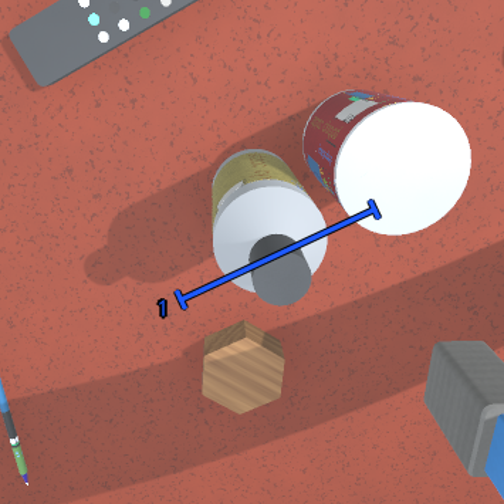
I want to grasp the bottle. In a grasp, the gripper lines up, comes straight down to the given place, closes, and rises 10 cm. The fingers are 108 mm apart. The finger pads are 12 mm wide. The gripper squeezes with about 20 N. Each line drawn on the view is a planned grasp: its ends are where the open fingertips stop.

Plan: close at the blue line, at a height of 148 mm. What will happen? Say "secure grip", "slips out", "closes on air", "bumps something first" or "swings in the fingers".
secure grip
